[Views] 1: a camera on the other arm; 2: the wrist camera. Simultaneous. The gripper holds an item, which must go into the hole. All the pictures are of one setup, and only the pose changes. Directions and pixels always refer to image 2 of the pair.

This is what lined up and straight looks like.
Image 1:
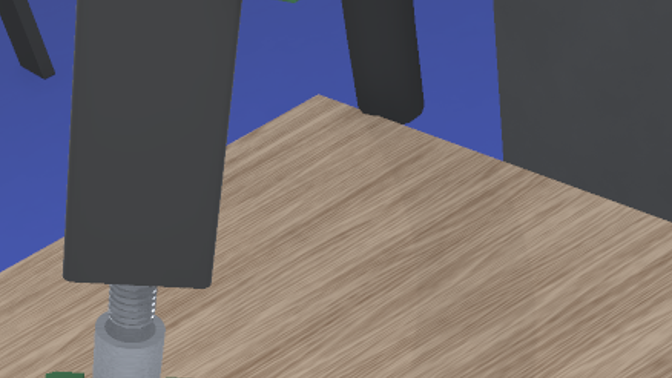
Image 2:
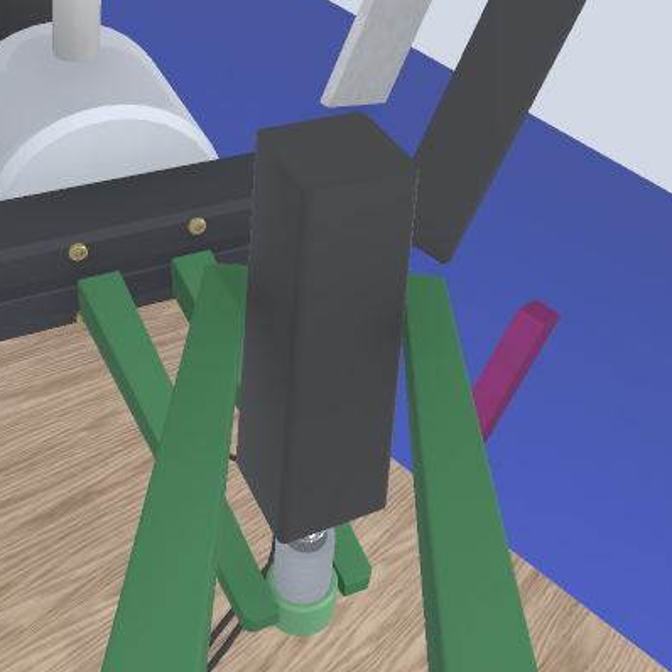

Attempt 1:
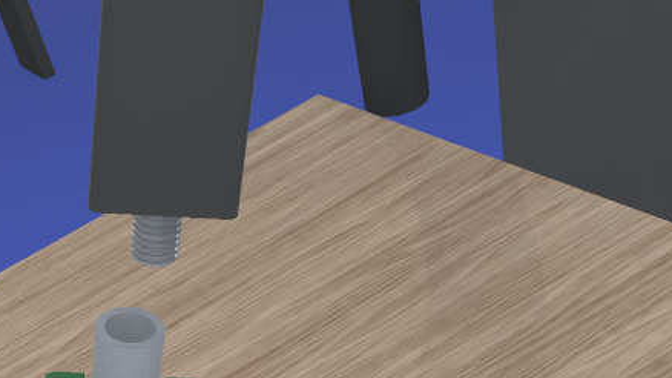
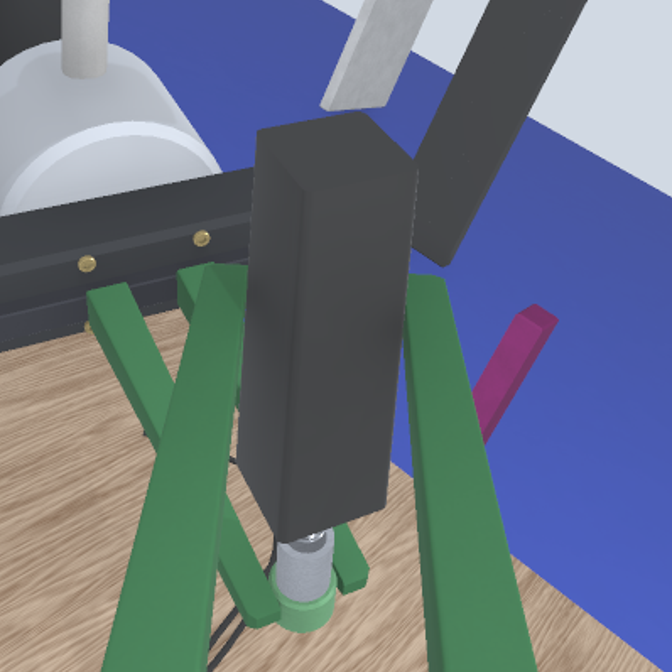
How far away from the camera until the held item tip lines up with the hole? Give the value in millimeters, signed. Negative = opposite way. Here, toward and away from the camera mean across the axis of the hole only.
6
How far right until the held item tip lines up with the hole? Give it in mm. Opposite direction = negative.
0
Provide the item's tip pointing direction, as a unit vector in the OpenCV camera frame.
[-0.06, 0.80, 0.59]
